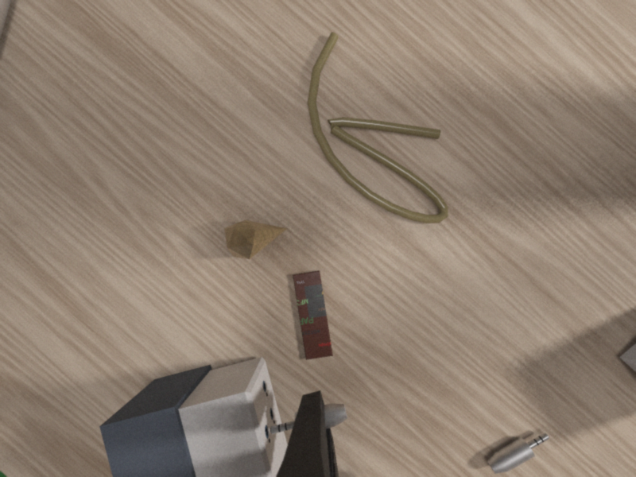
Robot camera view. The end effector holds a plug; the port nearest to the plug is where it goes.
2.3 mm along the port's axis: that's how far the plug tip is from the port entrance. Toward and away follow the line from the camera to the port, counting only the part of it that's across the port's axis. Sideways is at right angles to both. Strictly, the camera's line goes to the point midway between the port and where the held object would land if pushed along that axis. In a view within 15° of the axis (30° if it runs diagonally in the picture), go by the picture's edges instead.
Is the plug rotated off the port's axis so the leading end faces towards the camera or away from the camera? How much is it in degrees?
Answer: 0 degrees
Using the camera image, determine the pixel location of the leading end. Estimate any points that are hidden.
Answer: x=270, y=430
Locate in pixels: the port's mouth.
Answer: x=266, y=431
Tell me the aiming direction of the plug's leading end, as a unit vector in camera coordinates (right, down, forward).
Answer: [-0.97, 0.25, 0.01]
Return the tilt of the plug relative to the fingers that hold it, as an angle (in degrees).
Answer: 89 degrees
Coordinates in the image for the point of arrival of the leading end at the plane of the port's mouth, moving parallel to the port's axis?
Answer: x=266, y=431
